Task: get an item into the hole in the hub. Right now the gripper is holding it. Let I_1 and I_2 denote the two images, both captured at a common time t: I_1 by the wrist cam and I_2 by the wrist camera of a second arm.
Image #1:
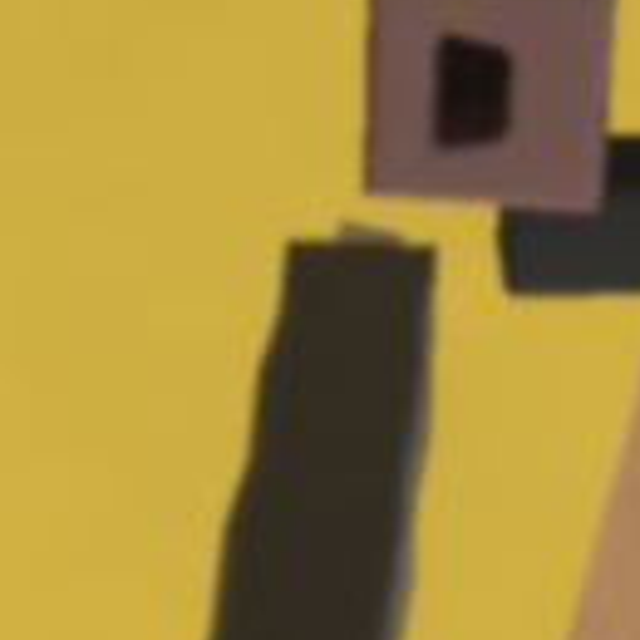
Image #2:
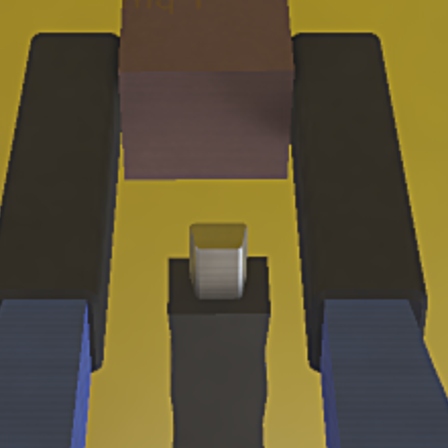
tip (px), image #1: (370, 272)
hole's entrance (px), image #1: (470, 93)
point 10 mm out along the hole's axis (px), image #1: (456, 154)
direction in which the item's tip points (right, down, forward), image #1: [0.13, -0.48, 0.87]
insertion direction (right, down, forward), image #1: [0.17, -0.48, 0.86]
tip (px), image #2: (218, 236)
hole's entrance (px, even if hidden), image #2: (204, 120)
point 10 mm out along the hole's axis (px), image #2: (204, 183)
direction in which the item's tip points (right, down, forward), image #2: [0.00, -0.80, -0.59]
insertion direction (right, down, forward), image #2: [0.00, -0.78, -0.63]
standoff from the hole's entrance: 23.9 mm
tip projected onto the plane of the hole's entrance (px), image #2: (220, 94)
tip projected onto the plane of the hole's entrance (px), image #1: (413, 115)

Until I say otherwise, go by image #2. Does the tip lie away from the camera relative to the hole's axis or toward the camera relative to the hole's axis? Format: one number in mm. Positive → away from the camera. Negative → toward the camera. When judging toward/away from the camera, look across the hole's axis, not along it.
3.6

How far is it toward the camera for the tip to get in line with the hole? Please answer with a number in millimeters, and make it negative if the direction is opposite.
3.6

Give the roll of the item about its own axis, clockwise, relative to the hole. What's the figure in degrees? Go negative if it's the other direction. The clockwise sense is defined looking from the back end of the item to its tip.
0

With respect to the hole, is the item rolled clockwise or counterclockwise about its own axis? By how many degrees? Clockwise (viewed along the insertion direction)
0 deg

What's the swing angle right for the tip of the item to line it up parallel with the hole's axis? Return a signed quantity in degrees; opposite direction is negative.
0

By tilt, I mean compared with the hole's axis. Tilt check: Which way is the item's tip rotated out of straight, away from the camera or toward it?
The tip is rotated 3° away from the camera.

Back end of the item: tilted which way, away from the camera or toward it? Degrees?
Toward the camera, 3°
